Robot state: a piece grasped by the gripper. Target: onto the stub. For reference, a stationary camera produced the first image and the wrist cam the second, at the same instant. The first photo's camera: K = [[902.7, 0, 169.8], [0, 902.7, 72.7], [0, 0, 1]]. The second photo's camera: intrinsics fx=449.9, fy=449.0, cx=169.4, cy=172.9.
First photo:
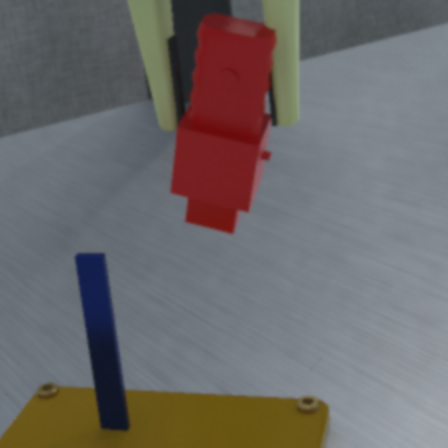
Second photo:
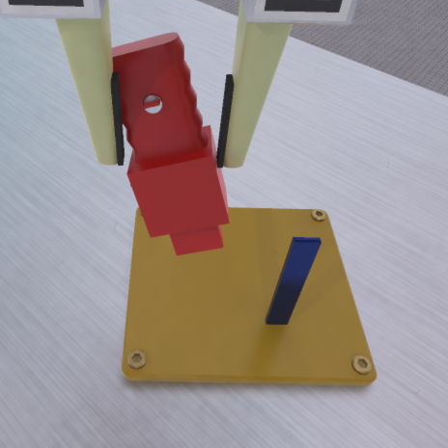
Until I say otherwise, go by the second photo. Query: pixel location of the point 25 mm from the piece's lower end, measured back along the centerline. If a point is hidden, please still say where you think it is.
x=177, y=170
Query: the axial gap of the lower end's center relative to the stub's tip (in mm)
6
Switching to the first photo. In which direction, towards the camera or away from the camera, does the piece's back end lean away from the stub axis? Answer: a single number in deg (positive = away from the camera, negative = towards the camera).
-18
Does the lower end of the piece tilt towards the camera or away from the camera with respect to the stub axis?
Away
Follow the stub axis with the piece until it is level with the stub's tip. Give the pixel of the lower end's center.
x=214, y=242
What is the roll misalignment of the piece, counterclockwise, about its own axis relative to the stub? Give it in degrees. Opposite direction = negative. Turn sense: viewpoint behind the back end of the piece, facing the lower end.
0
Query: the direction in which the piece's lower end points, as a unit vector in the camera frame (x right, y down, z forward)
[-0.09, 0.88, 0.47]
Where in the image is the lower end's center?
x=211, y=221
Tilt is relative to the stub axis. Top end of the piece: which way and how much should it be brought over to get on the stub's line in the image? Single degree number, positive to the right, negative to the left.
-10°
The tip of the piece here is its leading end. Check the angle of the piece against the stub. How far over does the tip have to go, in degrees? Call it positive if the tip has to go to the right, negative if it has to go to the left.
+10°
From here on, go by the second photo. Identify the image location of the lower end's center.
x=199, y=244
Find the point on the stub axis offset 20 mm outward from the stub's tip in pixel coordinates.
x=324, y=193
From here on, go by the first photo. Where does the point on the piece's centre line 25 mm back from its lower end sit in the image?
x=222, y=143
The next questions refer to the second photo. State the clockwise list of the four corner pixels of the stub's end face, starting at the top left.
x=295, y=237, x=319, y=237, x=320, y=240, x=295, y=239
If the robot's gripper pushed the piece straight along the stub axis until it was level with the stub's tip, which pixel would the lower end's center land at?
x=198, y=256
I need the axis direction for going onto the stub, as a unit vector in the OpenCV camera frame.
[-0.02, 0.71, 0.70]
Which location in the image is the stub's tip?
x=307, y=238
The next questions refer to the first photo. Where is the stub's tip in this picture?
x=89, y=253
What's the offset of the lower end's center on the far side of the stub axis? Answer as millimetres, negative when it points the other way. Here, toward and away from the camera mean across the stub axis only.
-5
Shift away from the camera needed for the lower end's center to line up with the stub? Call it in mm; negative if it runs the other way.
5
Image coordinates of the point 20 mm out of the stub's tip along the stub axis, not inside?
x=79, y=183
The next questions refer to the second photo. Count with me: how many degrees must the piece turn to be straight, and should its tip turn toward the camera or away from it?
8 degrees, away from the camera.
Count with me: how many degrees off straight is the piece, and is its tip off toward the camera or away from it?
8 degrees, toward the camera.
